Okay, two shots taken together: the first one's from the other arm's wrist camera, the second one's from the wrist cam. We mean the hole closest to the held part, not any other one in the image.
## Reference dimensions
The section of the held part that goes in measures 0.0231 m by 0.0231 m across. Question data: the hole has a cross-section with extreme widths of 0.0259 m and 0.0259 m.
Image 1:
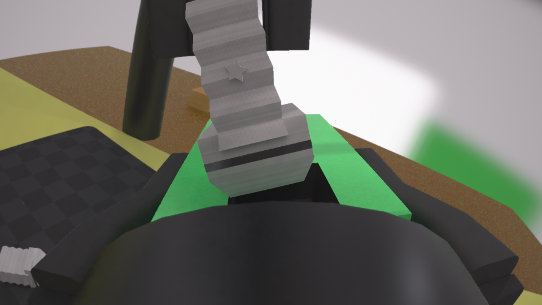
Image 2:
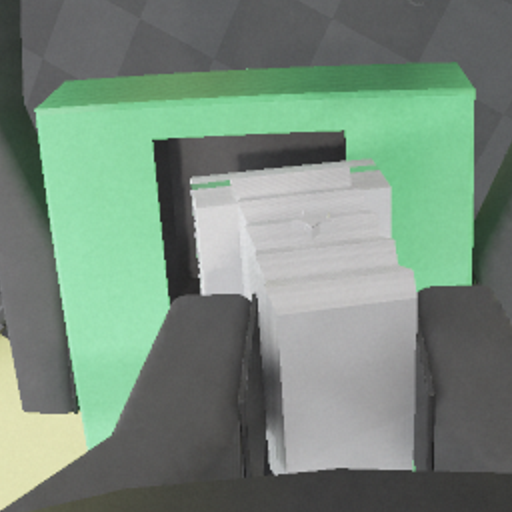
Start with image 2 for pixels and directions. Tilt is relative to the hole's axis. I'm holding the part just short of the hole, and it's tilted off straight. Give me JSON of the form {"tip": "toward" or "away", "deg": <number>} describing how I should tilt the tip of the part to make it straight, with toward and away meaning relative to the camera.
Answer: {"tip": "away", "deg": 3}
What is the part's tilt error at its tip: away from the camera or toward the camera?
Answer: The tip is off by 3° toward the camera.
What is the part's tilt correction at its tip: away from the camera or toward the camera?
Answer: The tip needs 3° away from the camera.
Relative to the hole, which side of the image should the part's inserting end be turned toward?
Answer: Right
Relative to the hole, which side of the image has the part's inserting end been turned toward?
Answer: Left
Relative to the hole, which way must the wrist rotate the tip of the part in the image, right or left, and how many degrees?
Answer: Right, 12 degrees
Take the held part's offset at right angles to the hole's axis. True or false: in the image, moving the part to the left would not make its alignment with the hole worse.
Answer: True
